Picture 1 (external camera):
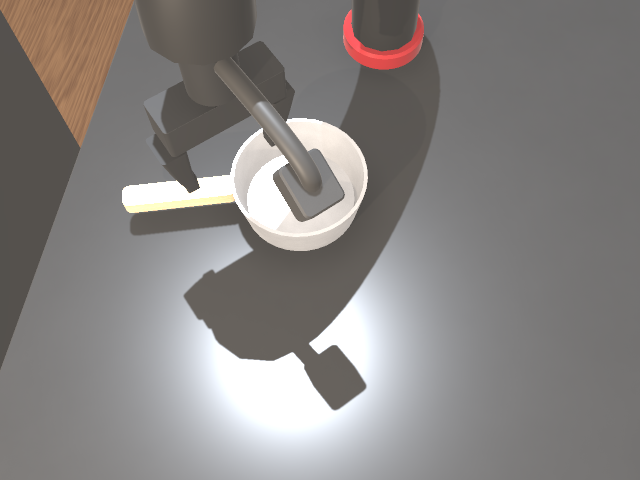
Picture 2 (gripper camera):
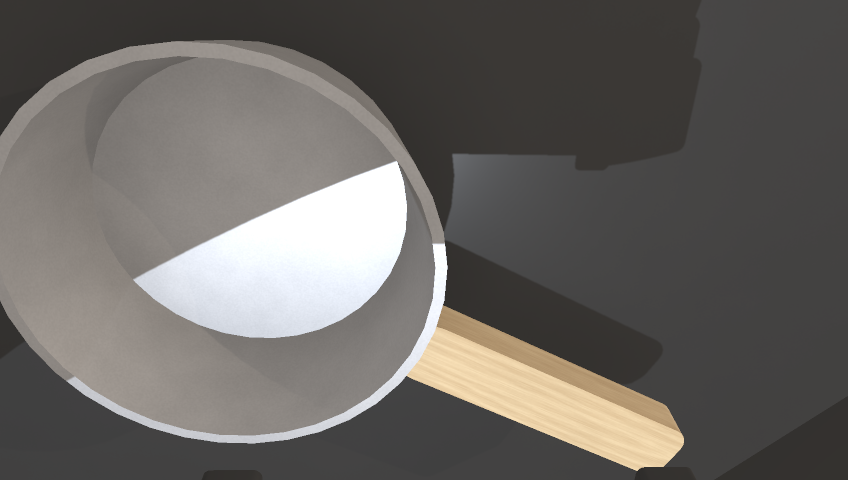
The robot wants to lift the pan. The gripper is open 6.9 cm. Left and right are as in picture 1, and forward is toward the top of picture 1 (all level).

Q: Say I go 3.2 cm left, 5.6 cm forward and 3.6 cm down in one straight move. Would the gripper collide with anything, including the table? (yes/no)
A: no
